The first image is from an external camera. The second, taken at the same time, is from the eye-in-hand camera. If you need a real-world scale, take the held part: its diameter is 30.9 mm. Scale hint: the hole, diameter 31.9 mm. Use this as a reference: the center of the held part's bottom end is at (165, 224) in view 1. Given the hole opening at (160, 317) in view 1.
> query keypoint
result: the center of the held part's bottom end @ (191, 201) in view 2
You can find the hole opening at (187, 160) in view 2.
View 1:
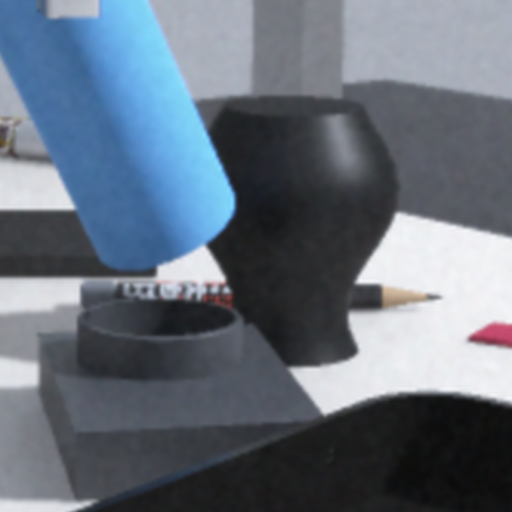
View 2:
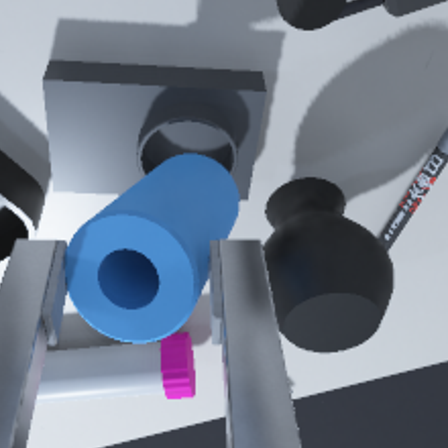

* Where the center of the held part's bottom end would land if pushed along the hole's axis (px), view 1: (165, 315)
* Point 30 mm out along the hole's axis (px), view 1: (160, 176)
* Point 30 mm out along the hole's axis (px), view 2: (187, 220)
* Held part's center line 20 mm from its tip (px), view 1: (129, 146)
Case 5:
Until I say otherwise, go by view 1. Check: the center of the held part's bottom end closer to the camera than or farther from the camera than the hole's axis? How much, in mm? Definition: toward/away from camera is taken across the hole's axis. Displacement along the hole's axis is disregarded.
2 mm farther
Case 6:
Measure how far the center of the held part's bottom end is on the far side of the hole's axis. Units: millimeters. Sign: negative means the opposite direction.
+2
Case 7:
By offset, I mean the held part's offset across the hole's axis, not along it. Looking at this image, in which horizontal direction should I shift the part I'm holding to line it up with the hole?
To the left.
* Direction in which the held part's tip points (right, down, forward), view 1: [0.34, 0.79, 0.51]
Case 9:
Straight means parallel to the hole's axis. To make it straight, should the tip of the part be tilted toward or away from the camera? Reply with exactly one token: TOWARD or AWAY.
TOWARD
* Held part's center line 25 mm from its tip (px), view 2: (173, 224)
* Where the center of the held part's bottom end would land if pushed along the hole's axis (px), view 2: (191, 163)
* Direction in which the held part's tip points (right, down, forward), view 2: [0.22, -0.23, 0.95]
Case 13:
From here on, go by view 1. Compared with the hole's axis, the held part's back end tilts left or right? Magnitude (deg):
22° left
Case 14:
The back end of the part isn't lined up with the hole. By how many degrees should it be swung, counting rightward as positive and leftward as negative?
+22°
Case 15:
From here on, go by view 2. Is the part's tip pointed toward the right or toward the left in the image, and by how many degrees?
Toward the right, 12°
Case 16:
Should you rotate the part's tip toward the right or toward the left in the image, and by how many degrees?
Toward the left, 12°
